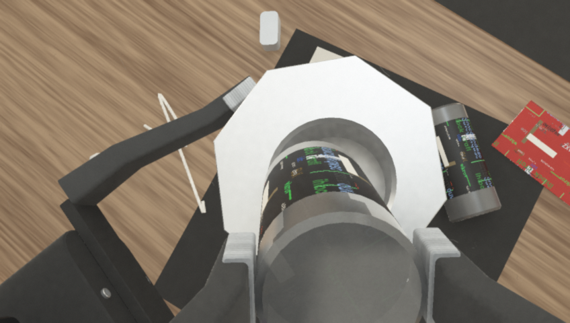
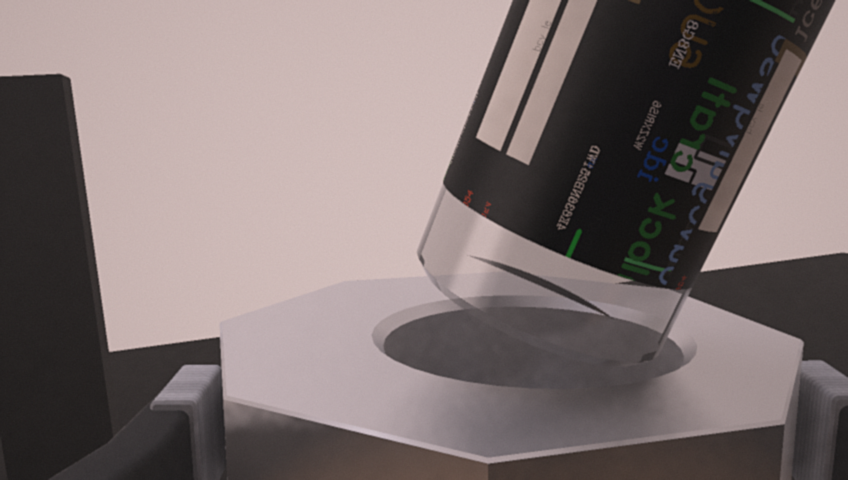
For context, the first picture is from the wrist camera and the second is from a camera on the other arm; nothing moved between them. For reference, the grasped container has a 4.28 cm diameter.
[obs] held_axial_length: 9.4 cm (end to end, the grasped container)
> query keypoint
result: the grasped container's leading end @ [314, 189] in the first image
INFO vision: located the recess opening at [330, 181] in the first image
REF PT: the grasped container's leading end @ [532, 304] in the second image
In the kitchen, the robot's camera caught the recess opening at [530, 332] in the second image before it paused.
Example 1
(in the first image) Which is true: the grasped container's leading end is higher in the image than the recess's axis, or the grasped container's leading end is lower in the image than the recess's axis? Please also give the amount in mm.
lower, 4 mm

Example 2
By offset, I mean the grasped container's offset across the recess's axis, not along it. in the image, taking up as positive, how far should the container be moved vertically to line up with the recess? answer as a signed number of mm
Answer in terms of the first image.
+4 mm

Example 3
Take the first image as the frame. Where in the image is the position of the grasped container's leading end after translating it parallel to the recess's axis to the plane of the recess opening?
[315, 190]

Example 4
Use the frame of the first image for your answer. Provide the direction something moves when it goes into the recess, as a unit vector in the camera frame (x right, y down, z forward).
[0.12, 0.11, 0.99]

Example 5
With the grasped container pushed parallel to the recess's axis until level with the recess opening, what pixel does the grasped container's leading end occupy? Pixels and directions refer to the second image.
[531, 346]

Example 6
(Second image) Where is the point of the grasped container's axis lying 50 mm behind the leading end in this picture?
[661, 10]

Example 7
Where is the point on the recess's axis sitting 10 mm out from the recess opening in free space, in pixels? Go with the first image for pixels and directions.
[330, 179]

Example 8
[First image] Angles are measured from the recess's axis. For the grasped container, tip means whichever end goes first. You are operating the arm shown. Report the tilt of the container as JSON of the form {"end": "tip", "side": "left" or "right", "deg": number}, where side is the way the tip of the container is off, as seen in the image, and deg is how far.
{"end": "tip", "side": "left", "deg": 8}

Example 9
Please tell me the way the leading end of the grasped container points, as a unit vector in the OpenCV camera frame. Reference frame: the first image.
[-0.02, -0.23, 0.97]

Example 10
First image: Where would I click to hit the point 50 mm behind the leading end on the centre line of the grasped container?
[325, 232]

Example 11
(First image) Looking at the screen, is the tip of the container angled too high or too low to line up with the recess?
Too high

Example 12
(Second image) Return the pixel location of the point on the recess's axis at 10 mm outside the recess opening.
[531, 277]

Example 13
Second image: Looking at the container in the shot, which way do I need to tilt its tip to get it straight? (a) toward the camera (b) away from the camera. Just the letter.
a
